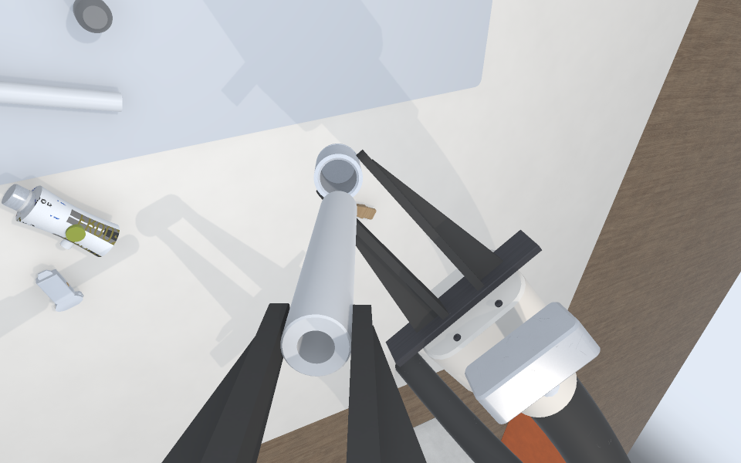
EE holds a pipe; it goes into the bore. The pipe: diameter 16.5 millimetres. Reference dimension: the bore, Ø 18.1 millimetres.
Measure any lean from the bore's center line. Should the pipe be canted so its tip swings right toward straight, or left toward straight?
Left
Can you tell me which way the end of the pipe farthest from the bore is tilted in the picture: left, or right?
Left
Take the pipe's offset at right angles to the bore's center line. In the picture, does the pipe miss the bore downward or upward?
It misses downward in the picture.
